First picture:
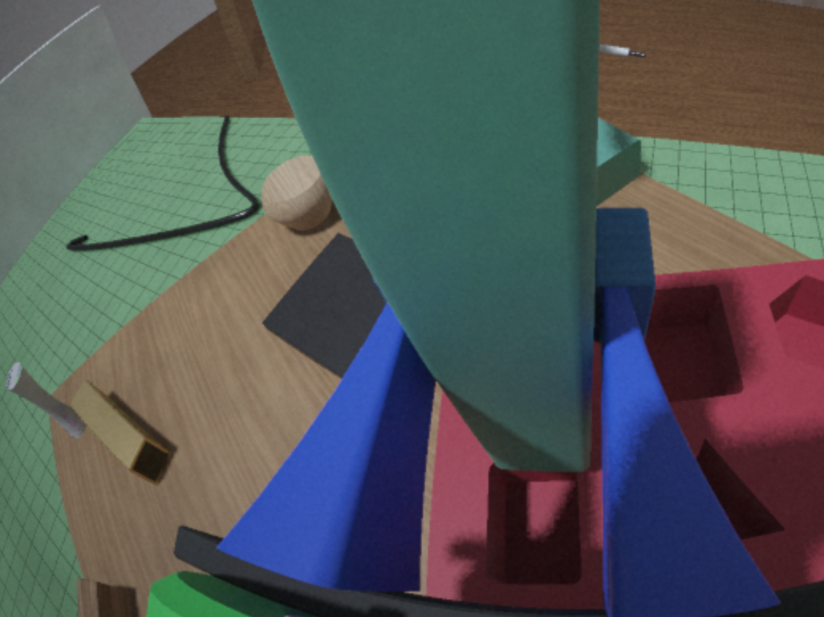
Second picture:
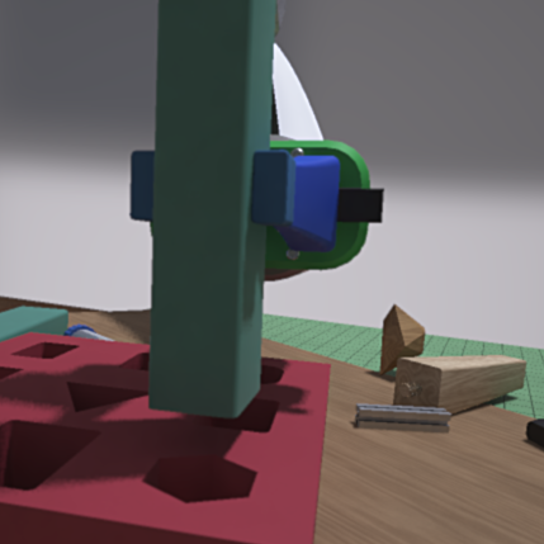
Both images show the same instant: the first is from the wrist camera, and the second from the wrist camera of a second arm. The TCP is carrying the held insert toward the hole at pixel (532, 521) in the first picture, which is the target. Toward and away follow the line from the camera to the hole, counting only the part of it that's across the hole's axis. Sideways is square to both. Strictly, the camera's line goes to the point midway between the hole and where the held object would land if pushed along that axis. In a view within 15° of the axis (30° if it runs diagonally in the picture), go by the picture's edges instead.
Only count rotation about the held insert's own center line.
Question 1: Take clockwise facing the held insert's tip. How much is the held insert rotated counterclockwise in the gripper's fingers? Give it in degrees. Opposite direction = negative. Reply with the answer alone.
0.0

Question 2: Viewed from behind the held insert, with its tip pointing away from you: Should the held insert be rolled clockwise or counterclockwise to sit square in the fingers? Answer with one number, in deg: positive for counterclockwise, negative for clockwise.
0.0

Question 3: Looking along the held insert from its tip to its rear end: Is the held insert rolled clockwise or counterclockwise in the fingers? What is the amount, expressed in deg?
0.0°

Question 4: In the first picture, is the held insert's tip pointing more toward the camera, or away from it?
away
